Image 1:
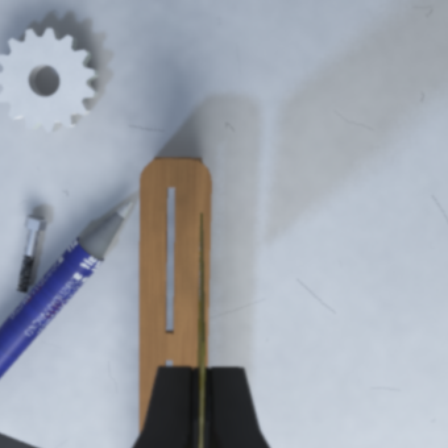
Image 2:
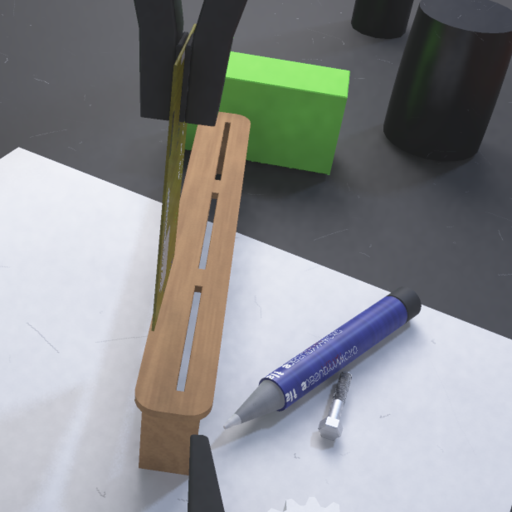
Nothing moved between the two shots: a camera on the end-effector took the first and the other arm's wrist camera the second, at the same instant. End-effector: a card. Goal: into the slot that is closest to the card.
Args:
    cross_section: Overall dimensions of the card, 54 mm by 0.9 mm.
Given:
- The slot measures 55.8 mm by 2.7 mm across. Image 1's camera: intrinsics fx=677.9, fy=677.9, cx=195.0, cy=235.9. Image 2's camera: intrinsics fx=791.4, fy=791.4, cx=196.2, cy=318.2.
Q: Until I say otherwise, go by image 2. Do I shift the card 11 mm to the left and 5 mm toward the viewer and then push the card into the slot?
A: No. That move goes the wrong way. Tilt the card's rear end 10° toward the viewer, pivoting on its tip. Move the card 11 mm to the right and 5 mm toward the viewer. Then push it straight in.
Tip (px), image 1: (199, 284)
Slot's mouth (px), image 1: (170, 262)
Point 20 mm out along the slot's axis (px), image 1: (168, 275)
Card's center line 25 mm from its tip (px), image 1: (200, 318)
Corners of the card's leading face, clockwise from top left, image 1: (200, 216), (202, 216), (199, 347), (197, 347)
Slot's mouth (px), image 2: (189, 334)
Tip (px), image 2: (163, 290)
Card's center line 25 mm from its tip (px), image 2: (169, 227)
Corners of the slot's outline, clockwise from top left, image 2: (195, 285), (202, 286), (183, 390), (175, 389)
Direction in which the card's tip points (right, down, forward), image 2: [-0.10, 0.84, 0.53]
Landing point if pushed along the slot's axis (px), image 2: (161, 322)
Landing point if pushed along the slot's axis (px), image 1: (199, 273)
